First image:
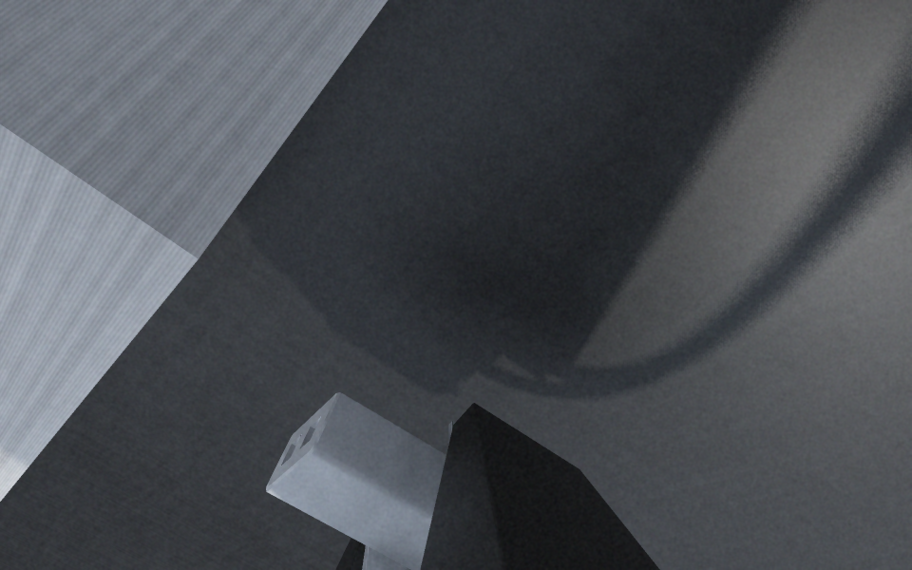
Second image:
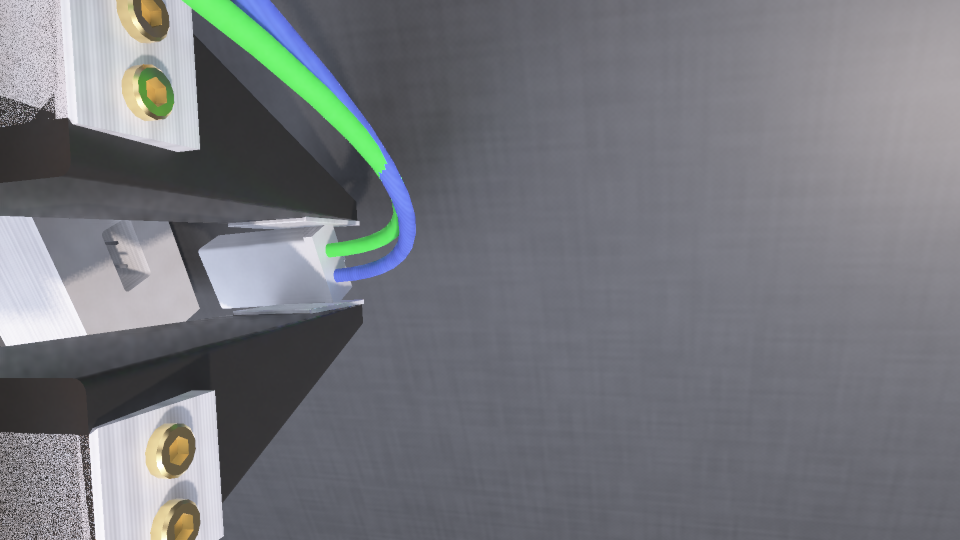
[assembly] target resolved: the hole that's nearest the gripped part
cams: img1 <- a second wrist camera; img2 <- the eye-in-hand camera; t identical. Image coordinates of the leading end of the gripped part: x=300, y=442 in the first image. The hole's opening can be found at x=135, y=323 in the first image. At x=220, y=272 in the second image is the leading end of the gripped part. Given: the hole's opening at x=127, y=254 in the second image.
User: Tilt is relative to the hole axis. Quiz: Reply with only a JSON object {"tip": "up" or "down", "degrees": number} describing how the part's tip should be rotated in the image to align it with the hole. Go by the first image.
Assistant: {"tip": "up", "degrees": 3}
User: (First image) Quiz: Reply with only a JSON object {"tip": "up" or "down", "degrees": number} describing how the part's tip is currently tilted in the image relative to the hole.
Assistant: {"tip": "down", "degrees": 3}
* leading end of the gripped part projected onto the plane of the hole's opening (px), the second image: x=136, y=269
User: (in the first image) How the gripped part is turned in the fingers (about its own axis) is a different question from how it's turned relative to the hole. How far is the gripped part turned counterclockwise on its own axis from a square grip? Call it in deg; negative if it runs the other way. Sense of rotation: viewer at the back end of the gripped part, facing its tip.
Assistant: 25
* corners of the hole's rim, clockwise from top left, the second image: x=100, y=232, x=128, y=215, x=151, y=274, x=126, y=293
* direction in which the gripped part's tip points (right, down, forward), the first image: [-0.81, -0.53, -0.23]
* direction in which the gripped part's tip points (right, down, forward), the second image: [-0.95, 0.07, 0.29]
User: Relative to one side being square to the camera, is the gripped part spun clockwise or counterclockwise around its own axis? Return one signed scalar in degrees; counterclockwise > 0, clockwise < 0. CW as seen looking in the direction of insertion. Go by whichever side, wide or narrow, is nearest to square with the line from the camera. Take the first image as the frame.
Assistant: -27
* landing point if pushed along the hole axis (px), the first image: x=127, y=333
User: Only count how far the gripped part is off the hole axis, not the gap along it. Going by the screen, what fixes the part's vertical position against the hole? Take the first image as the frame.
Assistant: Bring it higher
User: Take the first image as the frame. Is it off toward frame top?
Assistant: No
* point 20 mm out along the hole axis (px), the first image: x=295, y=424
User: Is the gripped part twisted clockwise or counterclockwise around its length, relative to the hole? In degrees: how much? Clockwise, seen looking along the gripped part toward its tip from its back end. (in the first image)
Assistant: clockwise, 2°
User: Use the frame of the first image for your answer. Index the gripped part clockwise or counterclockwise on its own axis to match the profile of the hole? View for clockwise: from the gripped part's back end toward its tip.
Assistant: counterclockwise
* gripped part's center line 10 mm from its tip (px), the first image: x=372, y=482
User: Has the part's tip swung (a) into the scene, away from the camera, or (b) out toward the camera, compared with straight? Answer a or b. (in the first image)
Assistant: a
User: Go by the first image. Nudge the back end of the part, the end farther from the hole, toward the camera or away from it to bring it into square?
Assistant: Away from it
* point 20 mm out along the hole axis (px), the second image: x=202, y=256
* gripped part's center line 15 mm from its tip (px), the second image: x=277, y=267
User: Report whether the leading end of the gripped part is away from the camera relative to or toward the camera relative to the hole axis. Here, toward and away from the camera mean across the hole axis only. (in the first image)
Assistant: away
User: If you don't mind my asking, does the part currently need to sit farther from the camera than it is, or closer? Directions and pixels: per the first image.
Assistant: closer
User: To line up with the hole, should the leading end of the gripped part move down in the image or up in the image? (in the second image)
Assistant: up
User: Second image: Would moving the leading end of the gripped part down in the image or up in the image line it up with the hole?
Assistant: up
